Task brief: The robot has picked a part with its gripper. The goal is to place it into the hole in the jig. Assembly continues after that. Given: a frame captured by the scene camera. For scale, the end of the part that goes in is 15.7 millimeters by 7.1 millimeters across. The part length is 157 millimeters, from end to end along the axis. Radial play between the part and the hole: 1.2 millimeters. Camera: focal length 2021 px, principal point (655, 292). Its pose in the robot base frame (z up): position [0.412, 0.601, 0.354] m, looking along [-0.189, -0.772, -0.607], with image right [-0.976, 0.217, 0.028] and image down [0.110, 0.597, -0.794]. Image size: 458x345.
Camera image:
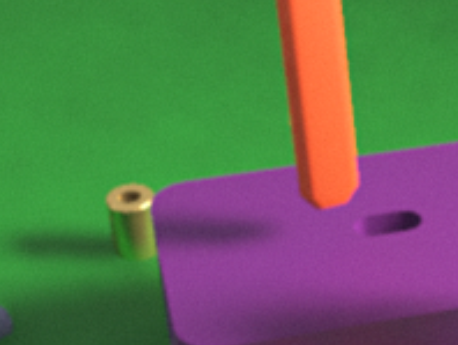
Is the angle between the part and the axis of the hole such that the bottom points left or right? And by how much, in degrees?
right, 1 deg
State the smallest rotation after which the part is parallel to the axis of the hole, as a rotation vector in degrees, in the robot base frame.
[-9, -1, 0]
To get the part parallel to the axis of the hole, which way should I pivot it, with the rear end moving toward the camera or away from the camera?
toward
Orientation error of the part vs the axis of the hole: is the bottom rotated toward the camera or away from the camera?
toward
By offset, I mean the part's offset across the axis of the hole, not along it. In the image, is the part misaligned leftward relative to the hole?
Yes
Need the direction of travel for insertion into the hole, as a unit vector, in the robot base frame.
[0.00, 0.00, -1.00]
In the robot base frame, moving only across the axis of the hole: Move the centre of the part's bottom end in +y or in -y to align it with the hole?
-y
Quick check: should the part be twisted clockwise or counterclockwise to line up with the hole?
clockwise
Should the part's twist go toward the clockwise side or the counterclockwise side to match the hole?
clockwise
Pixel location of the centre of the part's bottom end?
(330, 203)
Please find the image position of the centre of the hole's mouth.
(388, 223)
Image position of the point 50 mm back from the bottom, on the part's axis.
(309, 20)
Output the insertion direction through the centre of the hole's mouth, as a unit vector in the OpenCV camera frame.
[-0.03, 0.79, 0.61]
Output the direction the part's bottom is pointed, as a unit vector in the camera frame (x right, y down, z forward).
[0.02, 0.88, 0.48]
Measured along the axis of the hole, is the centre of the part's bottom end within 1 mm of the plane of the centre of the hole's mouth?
no
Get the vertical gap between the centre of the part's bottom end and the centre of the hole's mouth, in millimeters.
10 mm
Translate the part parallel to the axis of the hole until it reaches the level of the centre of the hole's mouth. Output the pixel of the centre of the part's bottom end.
(333, 234)
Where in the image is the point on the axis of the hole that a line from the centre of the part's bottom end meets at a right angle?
(386, 191)
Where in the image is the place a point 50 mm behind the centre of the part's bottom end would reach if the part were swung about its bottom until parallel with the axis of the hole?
(315, 33)
